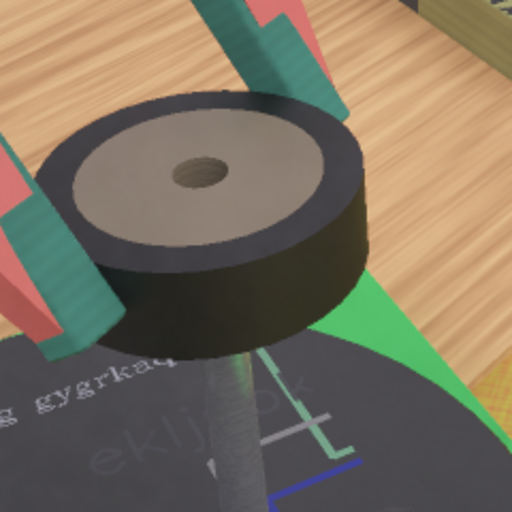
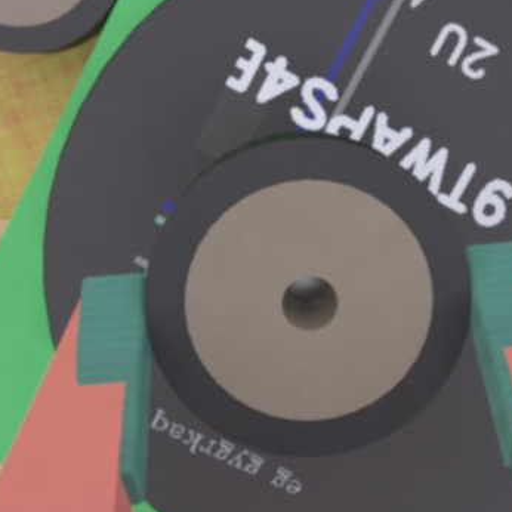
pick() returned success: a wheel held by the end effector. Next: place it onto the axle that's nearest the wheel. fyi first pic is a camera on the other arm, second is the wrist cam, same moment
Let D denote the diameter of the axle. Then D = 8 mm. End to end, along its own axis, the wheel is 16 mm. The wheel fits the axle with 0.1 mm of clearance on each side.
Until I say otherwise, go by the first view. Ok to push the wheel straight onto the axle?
Yes. It's lined up and straight, so slide it straight on.
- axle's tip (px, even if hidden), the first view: (211, 259)
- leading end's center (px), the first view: (211, 258)
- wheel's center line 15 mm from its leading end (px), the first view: (200, 177)
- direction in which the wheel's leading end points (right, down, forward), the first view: [0.00, 0.86, 0.52]
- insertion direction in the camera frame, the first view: [0.00, 0.86, 0.52]
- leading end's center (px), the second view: (305, 279)
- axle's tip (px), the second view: (305, 279)
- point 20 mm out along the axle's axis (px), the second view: (311, 310)
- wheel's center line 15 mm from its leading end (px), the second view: (309, 302)
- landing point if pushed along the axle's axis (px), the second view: (305, 279)
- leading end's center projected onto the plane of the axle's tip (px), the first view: (211, 259)
